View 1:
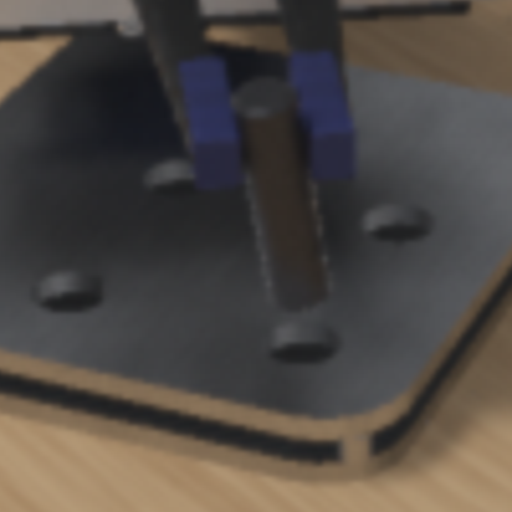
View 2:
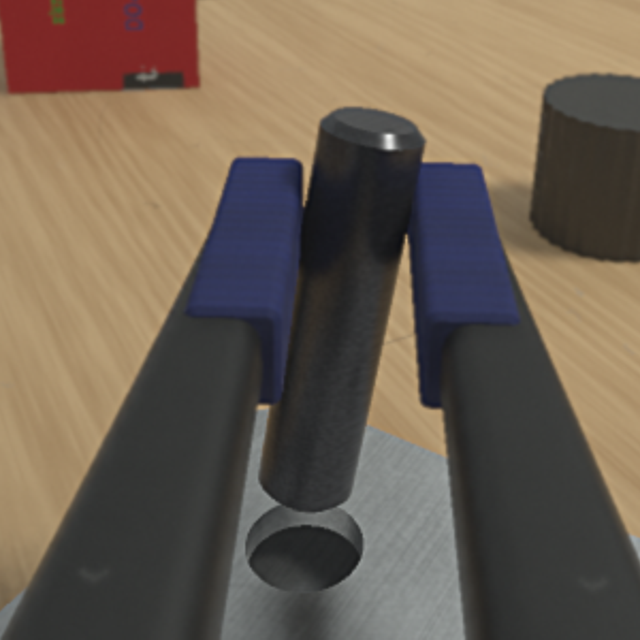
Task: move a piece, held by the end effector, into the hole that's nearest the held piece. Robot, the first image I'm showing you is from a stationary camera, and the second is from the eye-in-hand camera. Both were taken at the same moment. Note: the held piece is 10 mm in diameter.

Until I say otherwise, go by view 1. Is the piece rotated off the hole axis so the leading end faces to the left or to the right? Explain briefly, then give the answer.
Leading end at (301, 296)
30 mm back along its center line: (272, 145)
If it were straight, that would be at (299, 129)
The difference has a component of 26.9 px to the left
At about 6.56 px/mm, that's 26.9 / 6.56 = 4.1 mm
Its tail end leans asin(4.1 / 30) = 8° that way, so its leading end points to the right
Final answer: right
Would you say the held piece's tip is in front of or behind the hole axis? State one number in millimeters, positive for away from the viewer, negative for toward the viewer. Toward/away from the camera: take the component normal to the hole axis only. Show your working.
View 1: leading end at (301, 296), hole at (302, 342)
View 2: leading end at (304, 486), hole at (304, 543)
Let g be the gap along the axis, d the offset away from view 1's camera, and s the offset to the right in view 1
s ≈ 0.0 mm
In view 1 it looks 7.3 mm out along the axis: 0.84 g + 0.54 d = 7.3
In view 2 it looks 5.4 mm out along the axis: 0.69 g - 0.71 d + 0.12 s = 5.4
Solving: g = 8.4 mm, d = 0.5 mm
Final answer: 0.5
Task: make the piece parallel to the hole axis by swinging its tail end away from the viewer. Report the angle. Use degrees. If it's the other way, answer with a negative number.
7
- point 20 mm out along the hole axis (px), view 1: (300, 234)
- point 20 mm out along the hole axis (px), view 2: (305, 391)
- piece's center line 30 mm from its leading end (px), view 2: (355, 220)
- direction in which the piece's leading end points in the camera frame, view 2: [-0.18, 0.94, 0.28]
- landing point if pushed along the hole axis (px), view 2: (303, 547)
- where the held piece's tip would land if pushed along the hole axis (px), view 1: (302, 341)
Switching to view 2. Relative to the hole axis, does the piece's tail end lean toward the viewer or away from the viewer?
away
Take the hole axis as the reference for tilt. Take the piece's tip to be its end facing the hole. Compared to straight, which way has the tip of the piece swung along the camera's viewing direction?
Toward the camera
